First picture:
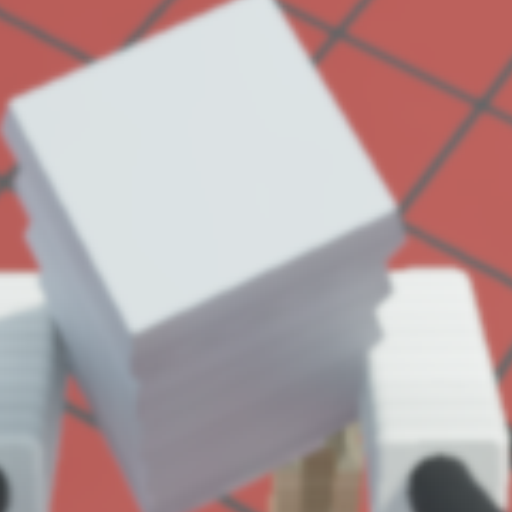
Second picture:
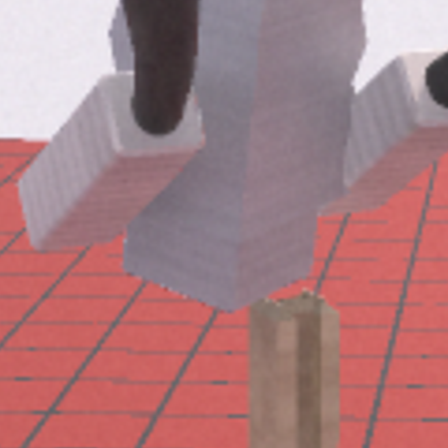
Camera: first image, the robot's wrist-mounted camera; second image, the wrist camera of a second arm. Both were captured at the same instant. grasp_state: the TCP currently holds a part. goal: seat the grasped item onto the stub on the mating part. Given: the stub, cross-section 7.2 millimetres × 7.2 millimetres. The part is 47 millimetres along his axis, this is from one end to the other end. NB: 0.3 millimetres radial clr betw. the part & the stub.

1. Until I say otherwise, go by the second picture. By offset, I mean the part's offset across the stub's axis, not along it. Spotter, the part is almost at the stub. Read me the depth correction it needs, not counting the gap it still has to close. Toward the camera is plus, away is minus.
-5 mm
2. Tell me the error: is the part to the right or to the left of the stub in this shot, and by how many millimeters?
To the left, 8 millimeters
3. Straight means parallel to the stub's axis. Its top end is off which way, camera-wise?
Toward the camera.
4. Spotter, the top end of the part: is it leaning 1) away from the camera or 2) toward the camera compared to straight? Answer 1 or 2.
2
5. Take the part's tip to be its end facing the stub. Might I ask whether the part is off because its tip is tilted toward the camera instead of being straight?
No
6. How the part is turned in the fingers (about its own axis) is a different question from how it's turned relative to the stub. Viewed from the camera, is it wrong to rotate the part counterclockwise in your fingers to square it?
Yes
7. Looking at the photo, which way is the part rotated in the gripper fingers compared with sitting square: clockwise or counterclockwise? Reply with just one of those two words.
counterclockwise
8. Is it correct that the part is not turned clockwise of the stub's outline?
Yes
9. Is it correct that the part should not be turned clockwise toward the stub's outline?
No
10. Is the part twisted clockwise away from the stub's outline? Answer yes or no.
No
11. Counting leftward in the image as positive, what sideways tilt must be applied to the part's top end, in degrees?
6°
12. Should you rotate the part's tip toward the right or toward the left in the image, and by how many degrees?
Toward the right, 6°
